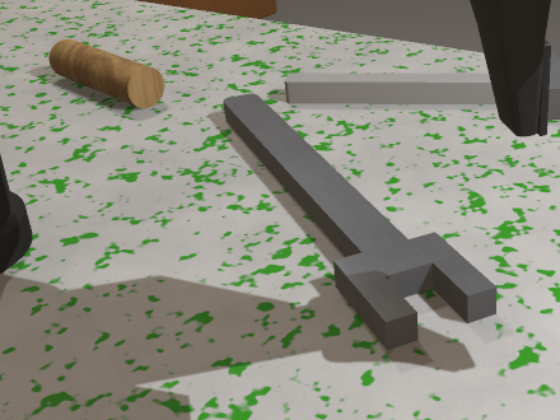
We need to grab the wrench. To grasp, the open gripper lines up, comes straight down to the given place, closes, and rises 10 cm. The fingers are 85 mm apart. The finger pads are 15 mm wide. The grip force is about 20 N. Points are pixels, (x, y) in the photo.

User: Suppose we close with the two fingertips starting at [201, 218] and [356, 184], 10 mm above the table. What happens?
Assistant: It's held firmly, and lifts cleanly.
